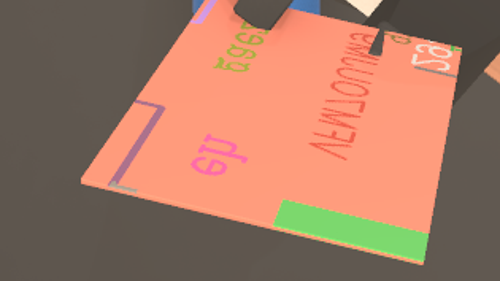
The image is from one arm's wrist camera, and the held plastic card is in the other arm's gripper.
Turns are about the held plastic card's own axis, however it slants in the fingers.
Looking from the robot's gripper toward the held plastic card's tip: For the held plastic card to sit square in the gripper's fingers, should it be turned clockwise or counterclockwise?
Counterclockwise

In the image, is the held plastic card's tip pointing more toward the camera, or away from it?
Toward

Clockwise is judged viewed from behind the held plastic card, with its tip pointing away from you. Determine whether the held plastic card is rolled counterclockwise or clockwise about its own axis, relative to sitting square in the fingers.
Clockwise
